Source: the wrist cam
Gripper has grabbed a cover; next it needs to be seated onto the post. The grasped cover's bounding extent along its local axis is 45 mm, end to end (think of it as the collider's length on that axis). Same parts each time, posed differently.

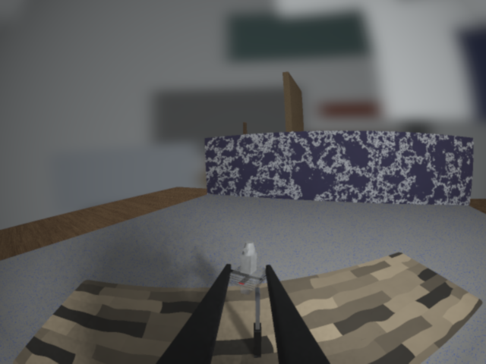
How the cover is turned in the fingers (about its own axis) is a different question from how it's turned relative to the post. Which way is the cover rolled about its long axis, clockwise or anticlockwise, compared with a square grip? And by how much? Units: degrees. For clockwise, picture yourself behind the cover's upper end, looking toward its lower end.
25.7 deg clockwise
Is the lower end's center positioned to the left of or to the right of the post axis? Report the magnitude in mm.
8.3 mm left
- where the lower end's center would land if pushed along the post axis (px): (248, 291)

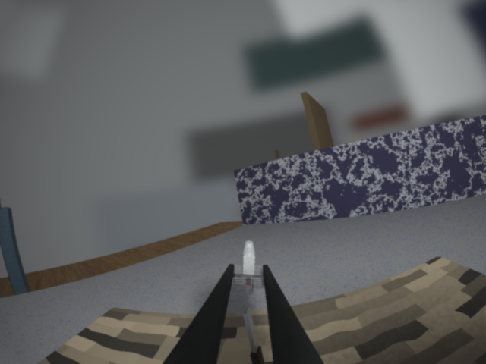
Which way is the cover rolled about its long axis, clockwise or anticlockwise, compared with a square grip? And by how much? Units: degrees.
3.3 deg anticlockwise
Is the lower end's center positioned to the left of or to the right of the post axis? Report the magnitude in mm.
4.4 mm right
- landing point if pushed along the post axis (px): (249, 301)

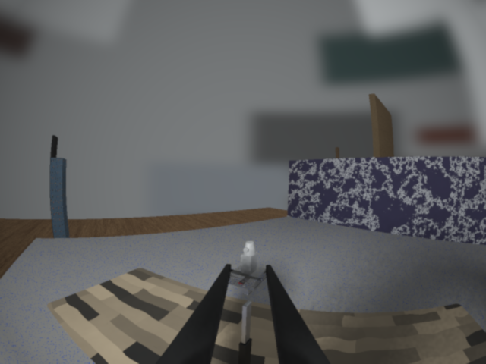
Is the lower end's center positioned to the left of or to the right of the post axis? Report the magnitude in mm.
0.0 mm
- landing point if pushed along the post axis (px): (247, 302)

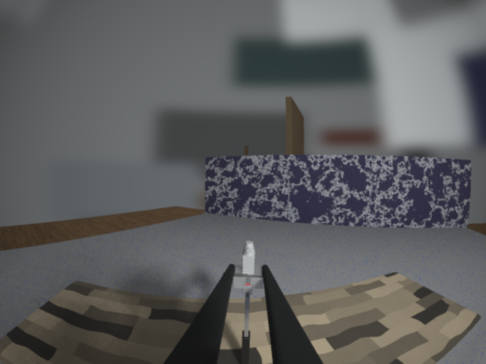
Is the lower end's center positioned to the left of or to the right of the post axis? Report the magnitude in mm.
0.0 mm
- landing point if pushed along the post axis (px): (247, 293)

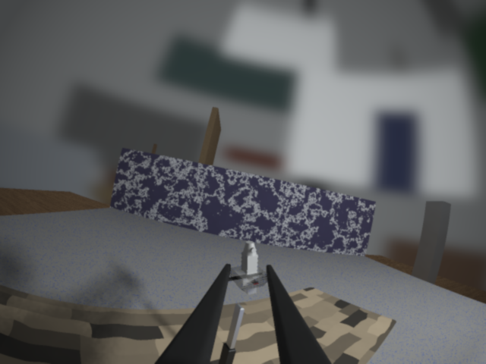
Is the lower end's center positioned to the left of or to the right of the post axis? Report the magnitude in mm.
3.7 mm right
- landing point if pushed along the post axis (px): (244, 305)

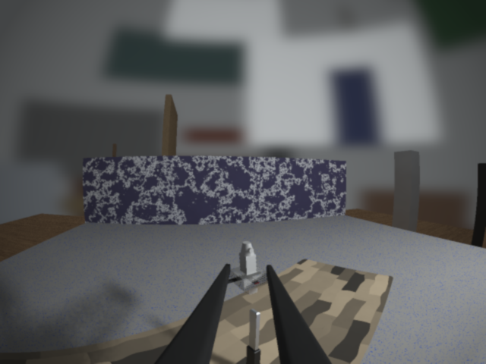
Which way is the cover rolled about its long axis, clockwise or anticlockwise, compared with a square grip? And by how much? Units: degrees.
32.0 deg anticlockwise
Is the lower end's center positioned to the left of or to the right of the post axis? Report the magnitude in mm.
5.2 mm left
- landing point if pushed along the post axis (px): (248, 307)

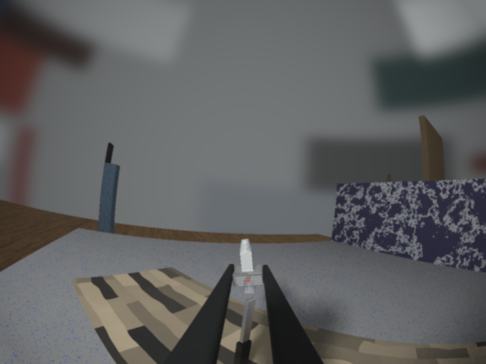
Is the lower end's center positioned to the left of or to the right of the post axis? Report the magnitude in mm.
1.6 mm left
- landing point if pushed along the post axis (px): (248, 299)
